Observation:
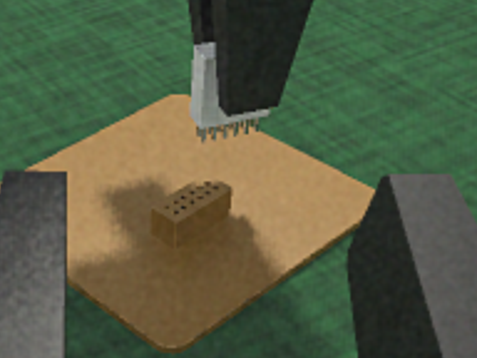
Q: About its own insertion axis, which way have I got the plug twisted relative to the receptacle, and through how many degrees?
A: Clockwise, through 24.1 degrees.
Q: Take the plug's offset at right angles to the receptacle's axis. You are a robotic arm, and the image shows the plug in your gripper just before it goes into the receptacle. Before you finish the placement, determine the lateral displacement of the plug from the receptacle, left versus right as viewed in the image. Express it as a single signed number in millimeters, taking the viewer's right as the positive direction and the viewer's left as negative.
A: +9.2 mm
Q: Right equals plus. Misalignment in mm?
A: 9.2 mm
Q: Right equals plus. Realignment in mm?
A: -9.2 mm
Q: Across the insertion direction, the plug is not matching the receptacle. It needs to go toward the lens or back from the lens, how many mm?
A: Toward the lens, 13.8 mm.
